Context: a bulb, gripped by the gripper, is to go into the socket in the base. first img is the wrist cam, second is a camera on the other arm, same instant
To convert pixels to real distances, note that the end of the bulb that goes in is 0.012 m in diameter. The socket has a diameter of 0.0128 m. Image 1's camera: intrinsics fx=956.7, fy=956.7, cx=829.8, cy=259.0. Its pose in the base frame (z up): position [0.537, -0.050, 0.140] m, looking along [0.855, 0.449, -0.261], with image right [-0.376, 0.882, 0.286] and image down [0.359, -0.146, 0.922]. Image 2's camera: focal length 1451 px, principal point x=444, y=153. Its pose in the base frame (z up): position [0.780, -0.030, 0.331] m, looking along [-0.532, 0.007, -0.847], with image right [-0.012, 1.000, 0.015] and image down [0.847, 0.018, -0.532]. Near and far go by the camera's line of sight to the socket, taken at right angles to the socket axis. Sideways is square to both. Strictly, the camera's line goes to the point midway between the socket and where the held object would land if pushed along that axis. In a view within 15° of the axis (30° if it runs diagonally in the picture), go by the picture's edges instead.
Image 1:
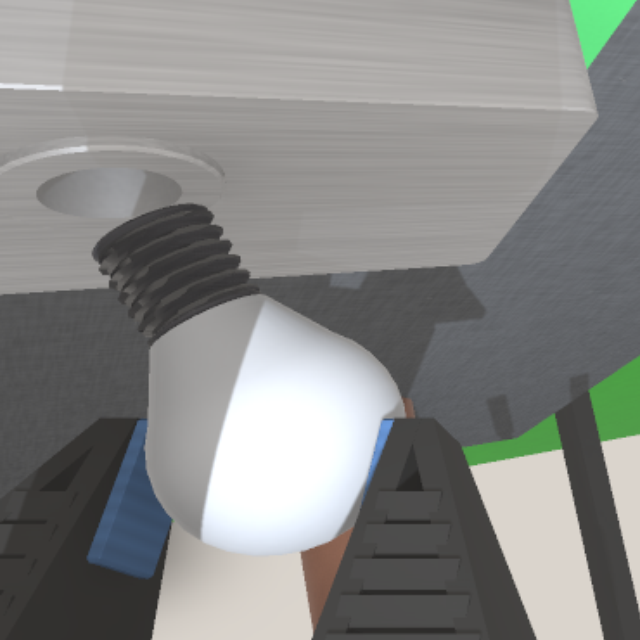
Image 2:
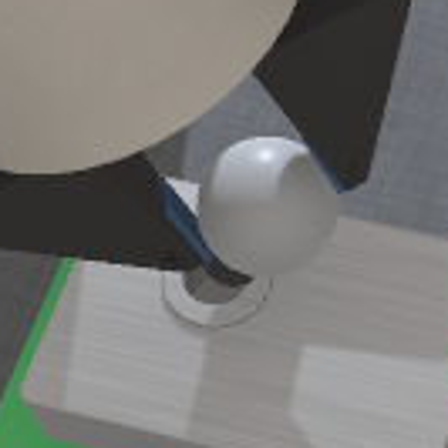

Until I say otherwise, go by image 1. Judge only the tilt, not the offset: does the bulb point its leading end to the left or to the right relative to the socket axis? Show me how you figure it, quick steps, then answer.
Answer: Leading end at x=150, y=230
30 mm back along its center line: x=300, y=464
If it were straight, that would be at x=180, y=504
The difference has a component of 125.1 px to the right
At about 11.38 px/mm, that's 125.1 / 11.38 = 11.0 mm
Its back end leans asin(11.0 / 30) = 22° that way, so its leading end points to the left
=> left

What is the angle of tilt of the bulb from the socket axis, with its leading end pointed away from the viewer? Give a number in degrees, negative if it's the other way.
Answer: -3
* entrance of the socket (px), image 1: x=111, y=194
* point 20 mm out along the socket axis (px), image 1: x=129, y=368
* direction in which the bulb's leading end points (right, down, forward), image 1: [-0.54, -0.84, -0.01]
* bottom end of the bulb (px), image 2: x=230, y=258
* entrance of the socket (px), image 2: x=216, y=275
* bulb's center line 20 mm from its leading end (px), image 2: x=258, y=220
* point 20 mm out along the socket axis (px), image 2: x=203, y=223
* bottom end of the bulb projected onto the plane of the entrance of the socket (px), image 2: x=233, y=271
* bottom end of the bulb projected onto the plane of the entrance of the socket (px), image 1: x=145, y=187
